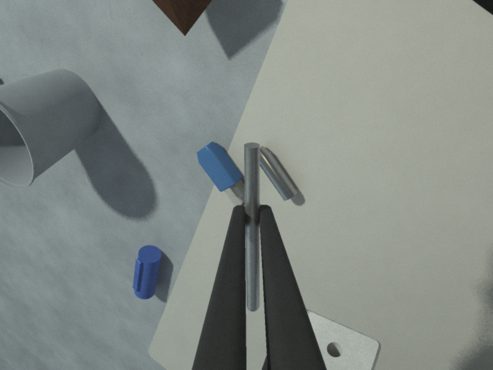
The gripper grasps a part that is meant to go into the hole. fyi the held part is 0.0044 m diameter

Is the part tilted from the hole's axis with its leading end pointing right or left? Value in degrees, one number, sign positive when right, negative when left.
7
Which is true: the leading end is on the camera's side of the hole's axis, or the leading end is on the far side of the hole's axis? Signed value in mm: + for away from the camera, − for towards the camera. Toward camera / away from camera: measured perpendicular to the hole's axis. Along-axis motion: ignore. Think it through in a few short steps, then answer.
Leading end at (253, 309), hole at (334, 349)
Gap along the axis ≈ 12.0 mm
Pushed straight in, it lands at (251, 327)
Its miss has a component of 2.3 px away from the camera
Scale that way ≈ 2.68 px/mm
Offset = 2.3 / 2.68 = 0.9 mm
Answer: 0.9
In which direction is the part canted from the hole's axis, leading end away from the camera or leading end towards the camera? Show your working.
Leading end at (253, 309)
50 mm back along its center line: (252, 173)
If it were straight, that would be at (259, 212)
The difference has a component of 44.3 px away from the camera
At about 2.71 px/mm, that's 44.3 / 2.71 = 16.3 mm
Its back end leans asin(16.3 / 50) = 19° that way, so its leading end points towards the camera
Answer: towards
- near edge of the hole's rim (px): (333, 357)
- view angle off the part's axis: 50°
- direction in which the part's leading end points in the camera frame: [0.01, 0.90, 0.44]
